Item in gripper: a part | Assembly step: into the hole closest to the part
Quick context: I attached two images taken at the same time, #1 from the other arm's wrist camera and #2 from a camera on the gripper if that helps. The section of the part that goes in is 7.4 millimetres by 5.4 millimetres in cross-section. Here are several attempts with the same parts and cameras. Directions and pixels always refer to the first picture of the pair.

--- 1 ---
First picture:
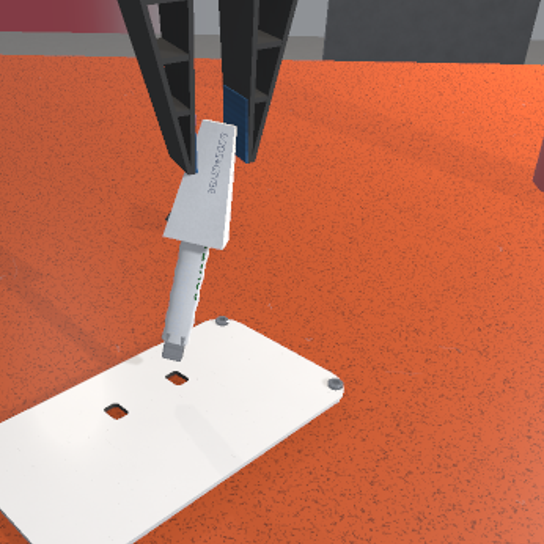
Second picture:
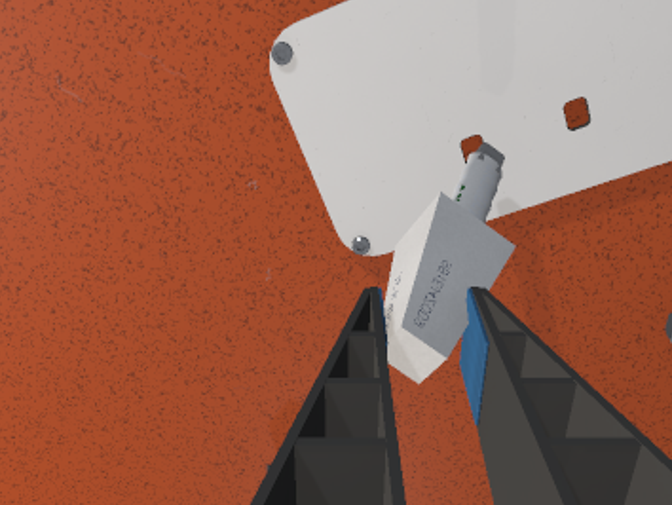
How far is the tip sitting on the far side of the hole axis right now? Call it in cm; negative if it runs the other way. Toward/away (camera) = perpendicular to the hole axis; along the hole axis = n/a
-0.34

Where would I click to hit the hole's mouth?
(177, 378)

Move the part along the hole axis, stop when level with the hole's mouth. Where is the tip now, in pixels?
(172, 383)

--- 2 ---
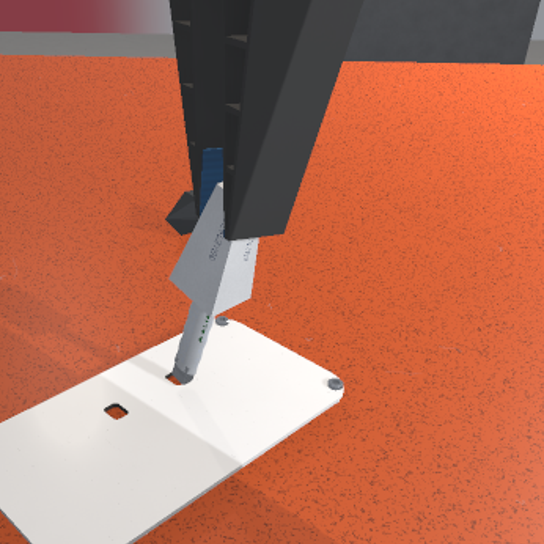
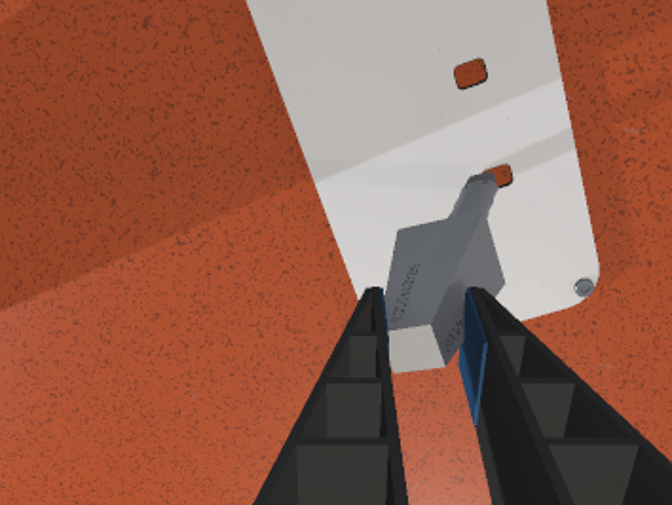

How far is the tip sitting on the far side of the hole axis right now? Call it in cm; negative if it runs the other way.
-0.39

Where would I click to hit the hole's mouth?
(177, 378)

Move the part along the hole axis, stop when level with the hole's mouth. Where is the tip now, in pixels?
(182, 384)

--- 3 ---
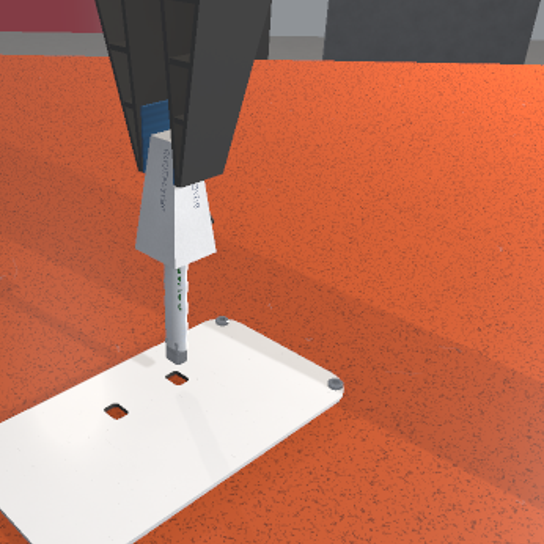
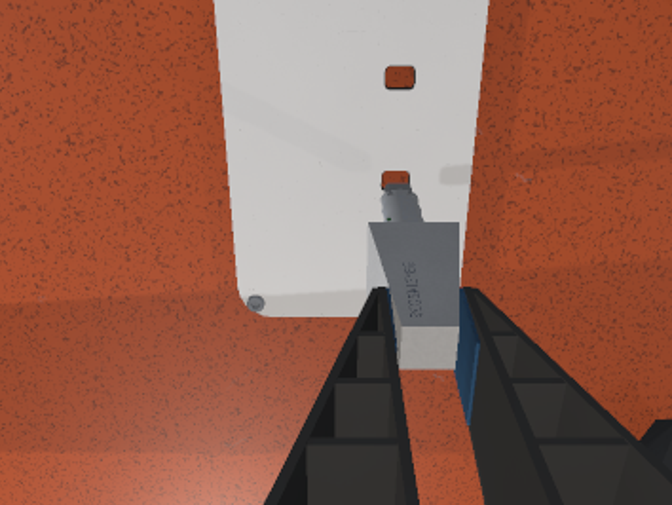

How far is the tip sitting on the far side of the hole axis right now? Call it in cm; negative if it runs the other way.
0.00

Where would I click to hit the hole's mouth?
(177, 378)

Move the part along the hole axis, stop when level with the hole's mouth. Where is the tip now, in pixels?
(177, 378)

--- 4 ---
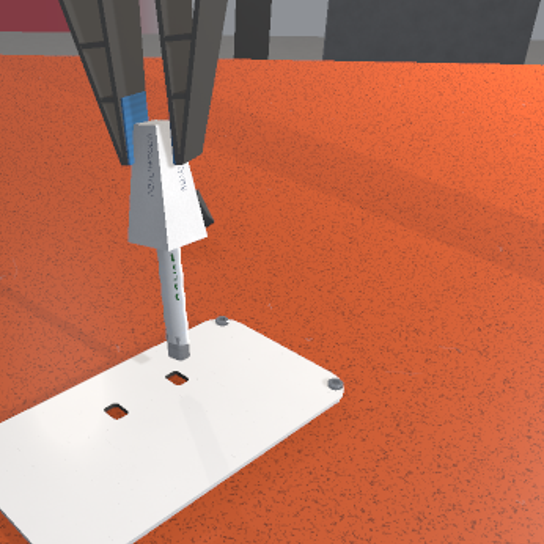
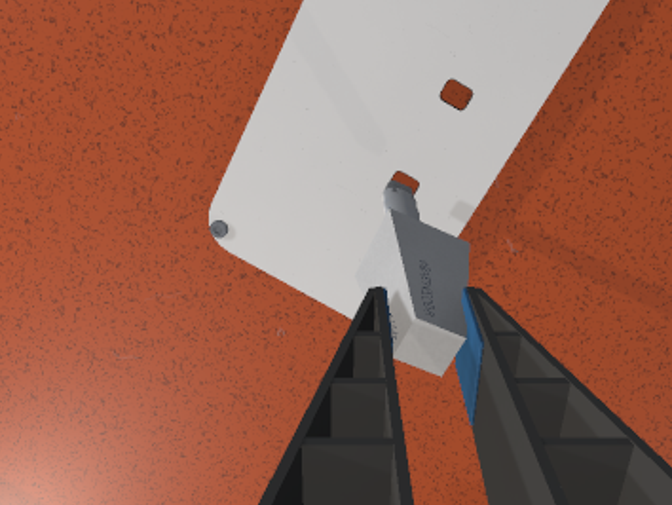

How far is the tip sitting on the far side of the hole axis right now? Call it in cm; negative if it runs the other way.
-0.09

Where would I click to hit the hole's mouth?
(177, 378)

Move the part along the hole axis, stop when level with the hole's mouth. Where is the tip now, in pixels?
(179, 379)
